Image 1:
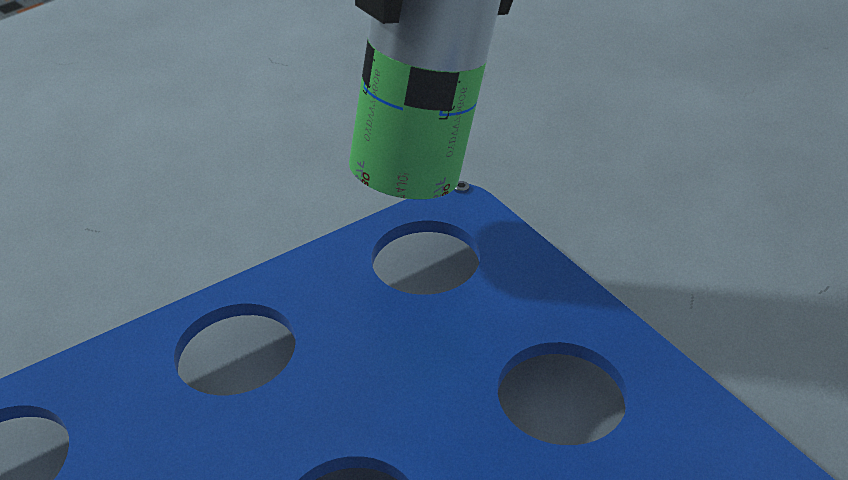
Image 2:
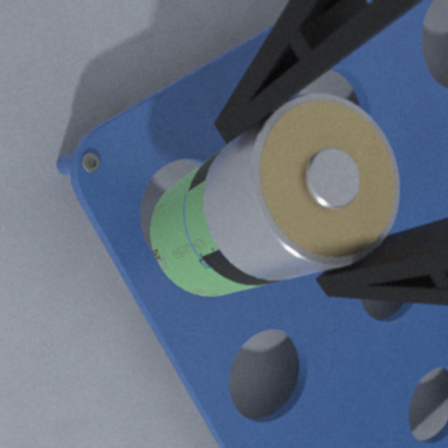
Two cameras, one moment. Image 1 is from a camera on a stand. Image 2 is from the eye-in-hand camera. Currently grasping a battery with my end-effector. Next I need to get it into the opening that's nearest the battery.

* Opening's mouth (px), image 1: [425, 255]
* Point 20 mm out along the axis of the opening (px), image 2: [233, 217]
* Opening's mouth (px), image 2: [189, 215]

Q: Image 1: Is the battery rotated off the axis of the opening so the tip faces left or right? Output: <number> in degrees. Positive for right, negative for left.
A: -13

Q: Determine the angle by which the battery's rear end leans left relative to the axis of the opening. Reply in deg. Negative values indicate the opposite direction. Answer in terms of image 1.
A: -13

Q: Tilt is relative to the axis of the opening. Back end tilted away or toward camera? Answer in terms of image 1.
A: away

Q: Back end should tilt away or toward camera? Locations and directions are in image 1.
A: toward
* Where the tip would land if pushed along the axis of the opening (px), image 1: [408, 238]
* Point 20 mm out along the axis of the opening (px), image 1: [422, 191]
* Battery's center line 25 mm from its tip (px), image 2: [258, 213]
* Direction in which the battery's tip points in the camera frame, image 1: [-0.18, 0.82, 0.54]
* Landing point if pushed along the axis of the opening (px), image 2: [164, 232]
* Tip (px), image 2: [207, 236]
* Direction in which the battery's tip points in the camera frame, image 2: [-0.40, 0.00, 0.92]

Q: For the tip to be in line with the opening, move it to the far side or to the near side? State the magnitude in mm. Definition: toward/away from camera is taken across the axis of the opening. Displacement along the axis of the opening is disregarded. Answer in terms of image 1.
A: 6.9 mm to the near side
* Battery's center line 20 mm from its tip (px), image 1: [418, 92]
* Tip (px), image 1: [403, 171]

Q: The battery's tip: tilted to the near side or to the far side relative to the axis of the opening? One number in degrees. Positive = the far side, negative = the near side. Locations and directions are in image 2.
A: 9
